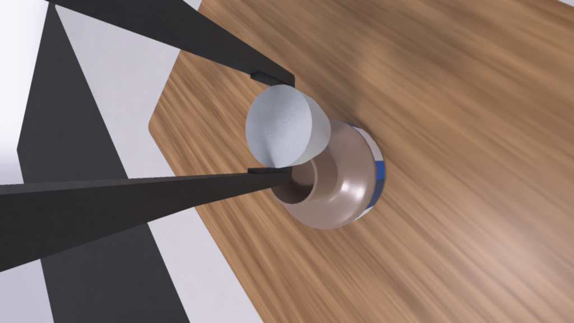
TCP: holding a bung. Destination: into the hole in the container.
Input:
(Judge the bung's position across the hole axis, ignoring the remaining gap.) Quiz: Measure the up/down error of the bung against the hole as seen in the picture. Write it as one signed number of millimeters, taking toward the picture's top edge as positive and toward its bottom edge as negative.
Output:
+21 mm
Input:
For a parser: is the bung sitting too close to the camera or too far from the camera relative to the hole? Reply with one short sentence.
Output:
It is too close to the camera.
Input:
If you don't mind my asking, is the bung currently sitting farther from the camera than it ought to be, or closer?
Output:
closer
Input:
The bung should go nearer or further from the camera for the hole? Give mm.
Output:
Further, 17 mm.
